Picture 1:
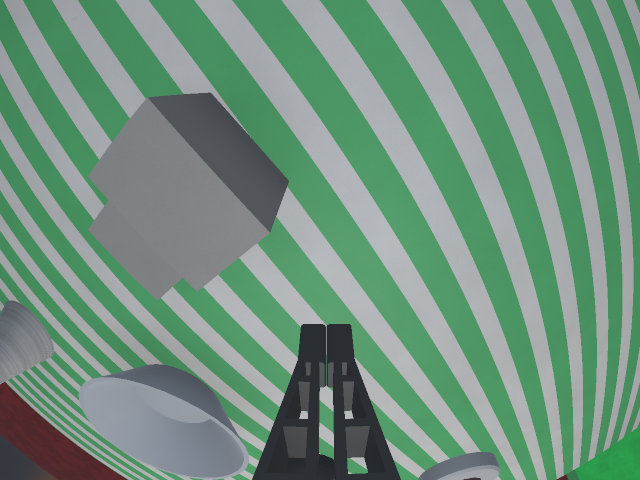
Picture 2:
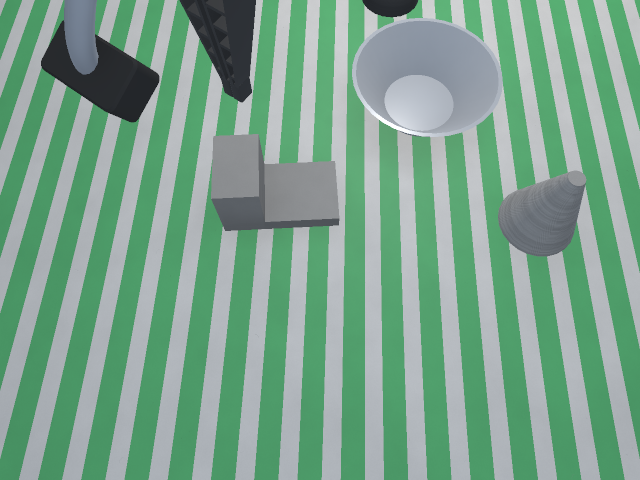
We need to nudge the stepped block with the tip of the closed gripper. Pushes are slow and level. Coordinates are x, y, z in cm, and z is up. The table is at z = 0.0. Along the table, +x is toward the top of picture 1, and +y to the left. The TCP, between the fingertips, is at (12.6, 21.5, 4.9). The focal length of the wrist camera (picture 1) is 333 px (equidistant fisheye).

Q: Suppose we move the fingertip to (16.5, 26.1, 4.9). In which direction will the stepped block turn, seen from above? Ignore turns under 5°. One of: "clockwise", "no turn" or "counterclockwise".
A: no turn

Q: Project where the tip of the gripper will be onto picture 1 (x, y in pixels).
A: (195, 248)

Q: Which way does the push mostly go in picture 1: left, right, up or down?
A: left

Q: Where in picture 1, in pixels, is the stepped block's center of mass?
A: (185, 194)

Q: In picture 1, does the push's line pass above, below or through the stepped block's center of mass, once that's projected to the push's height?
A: Through it
